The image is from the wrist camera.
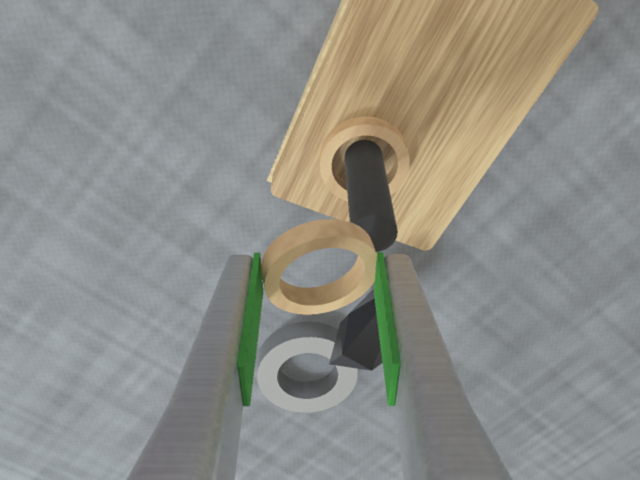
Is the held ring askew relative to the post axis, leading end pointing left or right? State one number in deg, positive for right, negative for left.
-12
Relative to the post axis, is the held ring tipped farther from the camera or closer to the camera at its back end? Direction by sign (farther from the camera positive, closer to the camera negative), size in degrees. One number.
11
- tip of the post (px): (374, 233)
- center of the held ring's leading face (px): (317, 260)
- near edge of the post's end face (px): (373, 214)
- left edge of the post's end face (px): (350, 235)
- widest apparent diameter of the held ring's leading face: 114 px
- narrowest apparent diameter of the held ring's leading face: 74 px
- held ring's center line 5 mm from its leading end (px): (322, 275)
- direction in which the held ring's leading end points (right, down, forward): [-0.22, -0.72, 0.66]
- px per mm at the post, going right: 3.9
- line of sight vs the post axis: 36°
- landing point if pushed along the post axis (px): (317, 235)
